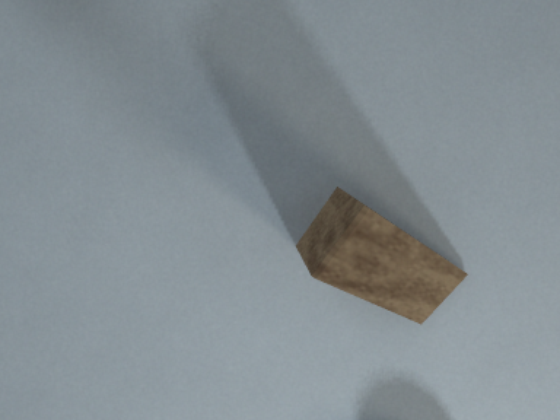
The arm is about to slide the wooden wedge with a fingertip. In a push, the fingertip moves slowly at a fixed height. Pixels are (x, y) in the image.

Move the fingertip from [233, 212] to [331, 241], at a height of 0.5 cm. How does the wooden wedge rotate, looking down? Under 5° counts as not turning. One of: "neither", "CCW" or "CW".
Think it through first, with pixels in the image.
In the image, it goes mostly right.
The center of mass is at [372, 256]. Projected to the push's height, it's at [367, 251].
The push's line passes through the center of mass.
Pushing right, through the center of mass, slides it with almost no turn.
Answer: neither
